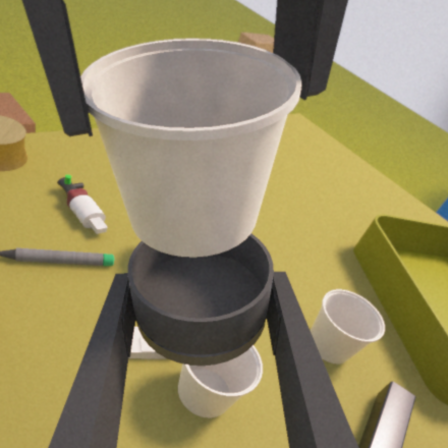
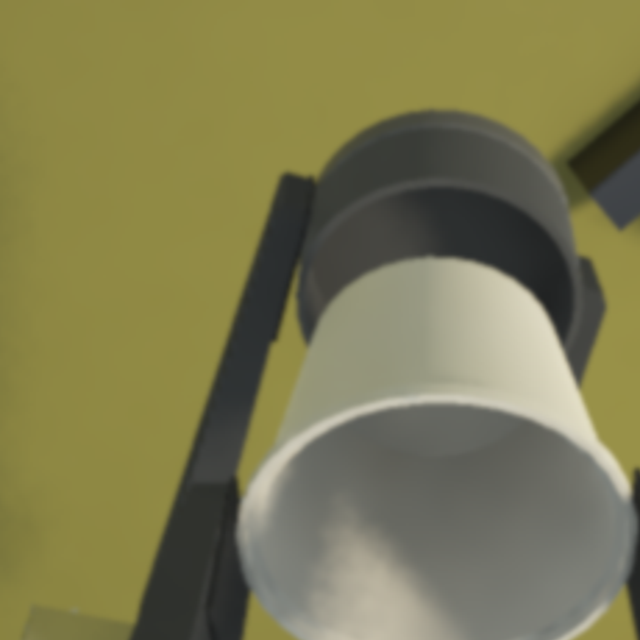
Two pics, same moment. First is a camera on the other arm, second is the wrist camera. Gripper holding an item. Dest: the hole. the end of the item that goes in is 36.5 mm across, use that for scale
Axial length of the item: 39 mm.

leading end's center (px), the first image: (193, 213)
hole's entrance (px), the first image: (200, 264)
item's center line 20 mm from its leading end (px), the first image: (192, 151)
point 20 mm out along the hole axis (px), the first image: (200, 214)
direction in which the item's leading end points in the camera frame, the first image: [0.00, 0.68, 0.73]
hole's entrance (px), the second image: (439, 309)
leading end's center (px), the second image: (434, 364)
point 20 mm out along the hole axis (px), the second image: (441, 385)
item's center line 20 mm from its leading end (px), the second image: (435, 453)
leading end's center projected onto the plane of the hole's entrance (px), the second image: (432, 294)
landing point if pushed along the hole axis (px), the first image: (194, 259)

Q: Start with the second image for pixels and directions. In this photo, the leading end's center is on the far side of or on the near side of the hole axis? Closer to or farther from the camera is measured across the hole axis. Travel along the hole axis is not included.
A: near side

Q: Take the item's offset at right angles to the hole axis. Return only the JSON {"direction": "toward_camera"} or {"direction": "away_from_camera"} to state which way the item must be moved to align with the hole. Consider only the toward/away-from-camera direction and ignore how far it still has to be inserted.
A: {"direction": "away_from_camera"}

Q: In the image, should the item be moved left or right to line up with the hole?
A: Right
